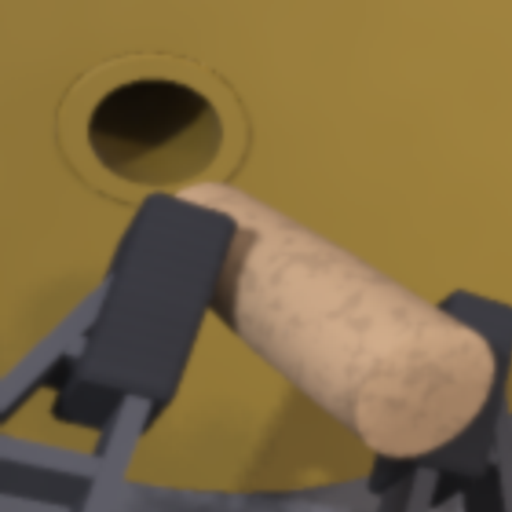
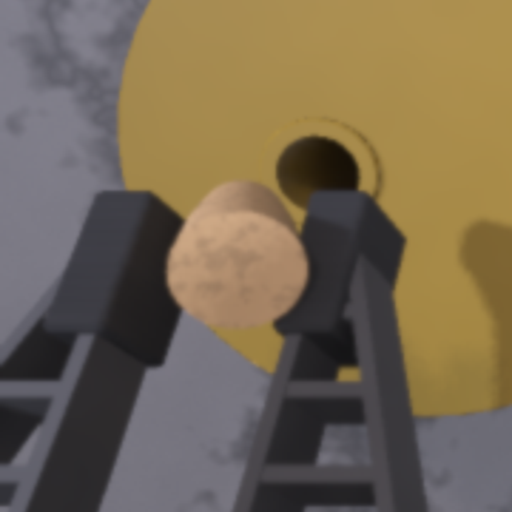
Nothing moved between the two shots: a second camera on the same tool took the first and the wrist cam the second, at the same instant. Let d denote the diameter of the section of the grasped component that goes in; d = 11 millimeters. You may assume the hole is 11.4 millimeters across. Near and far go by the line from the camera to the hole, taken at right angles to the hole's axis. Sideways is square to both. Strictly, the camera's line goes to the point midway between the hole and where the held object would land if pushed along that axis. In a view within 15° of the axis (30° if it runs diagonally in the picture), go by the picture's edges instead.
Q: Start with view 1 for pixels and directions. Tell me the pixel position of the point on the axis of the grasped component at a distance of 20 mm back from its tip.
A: [336, 325]
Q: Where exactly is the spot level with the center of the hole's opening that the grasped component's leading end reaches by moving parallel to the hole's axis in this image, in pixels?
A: [153, 141]
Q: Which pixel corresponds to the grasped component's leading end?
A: [204, 229]
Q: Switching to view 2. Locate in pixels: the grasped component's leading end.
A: [243, 217]
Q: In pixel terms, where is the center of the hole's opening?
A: [318, 174]
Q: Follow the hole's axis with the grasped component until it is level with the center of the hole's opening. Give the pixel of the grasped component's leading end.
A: [319, 180]
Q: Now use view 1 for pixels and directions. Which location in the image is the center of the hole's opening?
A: [157, 133]
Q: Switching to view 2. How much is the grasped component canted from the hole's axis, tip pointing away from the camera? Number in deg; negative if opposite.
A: 18
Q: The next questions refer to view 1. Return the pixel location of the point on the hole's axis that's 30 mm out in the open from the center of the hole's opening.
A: [213, 228]
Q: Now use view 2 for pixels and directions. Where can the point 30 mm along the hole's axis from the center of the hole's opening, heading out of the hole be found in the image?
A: [234, 213]
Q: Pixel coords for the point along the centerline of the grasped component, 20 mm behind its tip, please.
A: [241, 247]
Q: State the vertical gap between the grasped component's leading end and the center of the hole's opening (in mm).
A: 28
